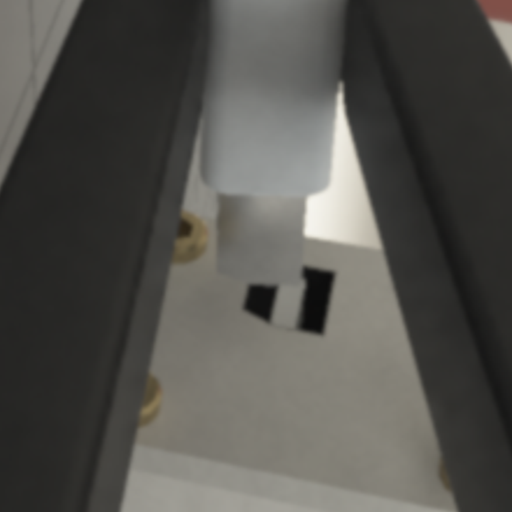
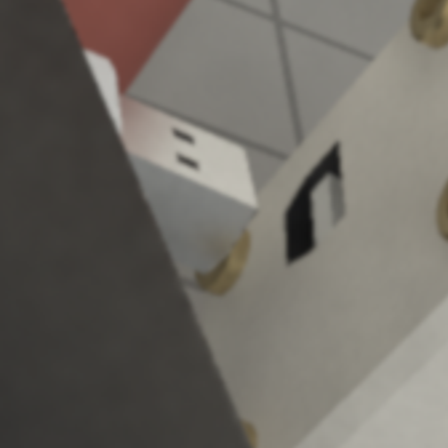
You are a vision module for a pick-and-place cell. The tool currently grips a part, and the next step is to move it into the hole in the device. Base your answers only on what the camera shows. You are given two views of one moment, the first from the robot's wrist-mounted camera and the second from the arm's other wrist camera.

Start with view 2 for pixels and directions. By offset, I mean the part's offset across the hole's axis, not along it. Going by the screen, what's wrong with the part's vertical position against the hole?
It's low

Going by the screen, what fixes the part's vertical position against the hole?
Bring it higher

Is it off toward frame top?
No

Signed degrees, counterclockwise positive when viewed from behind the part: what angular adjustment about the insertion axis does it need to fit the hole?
-11

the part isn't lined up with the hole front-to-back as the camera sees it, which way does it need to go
forward, toward the camera

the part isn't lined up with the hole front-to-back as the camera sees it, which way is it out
back, away from the camera

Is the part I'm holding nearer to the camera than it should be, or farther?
It's farther than it should be.
